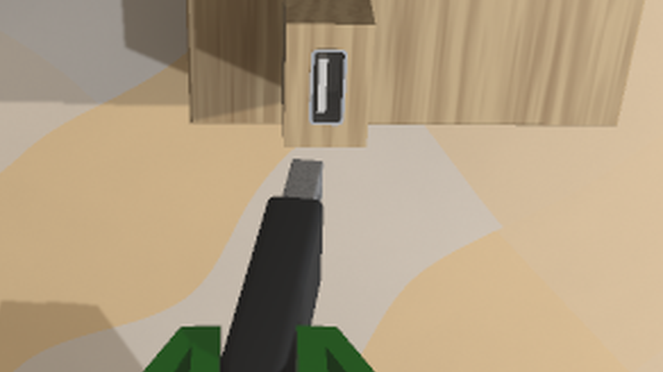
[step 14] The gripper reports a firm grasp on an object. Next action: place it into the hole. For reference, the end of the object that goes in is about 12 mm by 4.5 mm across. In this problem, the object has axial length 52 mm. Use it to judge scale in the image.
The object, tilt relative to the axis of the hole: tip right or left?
right
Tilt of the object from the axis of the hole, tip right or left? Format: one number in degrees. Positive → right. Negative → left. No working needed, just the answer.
+9.9
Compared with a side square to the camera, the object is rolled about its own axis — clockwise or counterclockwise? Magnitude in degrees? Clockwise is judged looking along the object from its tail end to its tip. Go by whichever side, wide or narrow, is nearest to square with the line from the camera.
10.7° counterclockwise
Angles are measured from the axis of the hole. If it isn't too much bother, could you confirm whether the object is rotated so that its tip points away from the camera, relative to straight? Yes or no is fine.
No
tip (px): (306, 194)
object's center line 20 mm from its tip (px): (286, 275)
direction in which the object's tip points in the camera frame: [0.17, -0.67, 0.72]
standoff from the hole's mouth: 3.35 cm
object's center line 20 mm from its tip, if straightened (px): (311, 270)
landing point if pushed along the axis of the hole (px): (300, 94)
